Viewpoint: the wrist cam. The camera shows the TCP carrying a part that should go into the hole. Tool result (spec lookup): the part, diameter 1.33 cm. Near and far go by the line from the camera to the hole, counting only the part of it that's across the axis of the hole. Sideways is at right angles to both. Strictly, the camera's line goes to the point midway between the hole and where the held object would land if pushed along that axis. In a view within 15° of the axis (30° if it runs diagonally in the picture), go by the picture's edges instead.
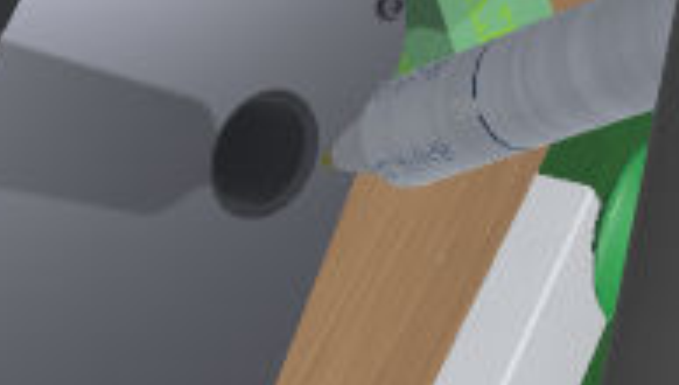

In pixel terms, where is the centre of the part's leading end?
(325, 161)
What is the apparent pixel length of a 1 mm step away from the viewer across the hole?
6.3
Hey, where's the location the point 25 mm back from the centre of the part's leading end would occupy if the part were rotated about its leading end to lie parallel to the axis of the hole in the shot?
(450, 187)
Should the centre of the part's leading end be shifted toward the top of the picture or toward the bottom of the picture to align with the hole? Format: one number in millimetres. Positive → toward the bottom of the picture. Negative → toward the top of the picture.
1
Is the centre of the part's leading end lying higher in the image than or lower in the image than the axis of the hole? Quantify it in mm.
1 mm higher
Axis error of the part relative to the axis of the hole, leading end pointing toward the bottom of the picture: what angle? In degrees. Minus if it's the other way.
17
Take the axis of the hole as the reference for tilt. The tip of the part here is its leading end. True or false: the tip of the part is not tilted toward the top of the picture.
True
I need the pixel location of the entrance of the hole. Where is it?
(265, 153)
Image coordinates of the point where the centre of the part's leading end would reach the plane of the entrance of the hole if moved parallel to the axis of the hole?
(270, 149)
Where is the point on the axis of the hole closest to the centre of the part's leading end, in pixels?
(320, 165)
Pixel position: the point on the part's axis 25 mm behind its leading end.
(441, 118)
